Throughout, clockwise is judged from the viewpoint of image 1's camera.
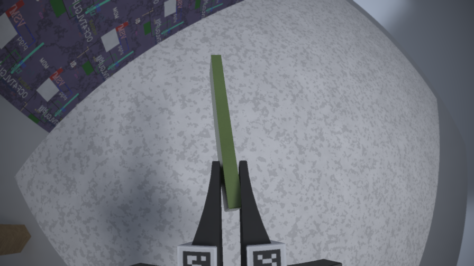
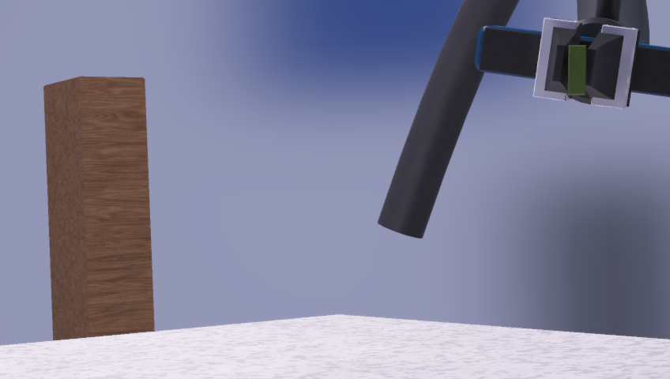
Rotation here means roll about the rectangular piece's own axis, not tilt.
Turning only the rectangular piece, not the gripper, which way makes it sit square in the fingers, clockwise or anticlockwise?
anticlockwise
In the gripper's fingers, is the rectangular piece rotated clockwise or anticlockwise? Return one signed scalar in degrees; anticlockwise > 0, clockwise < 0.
-7.5
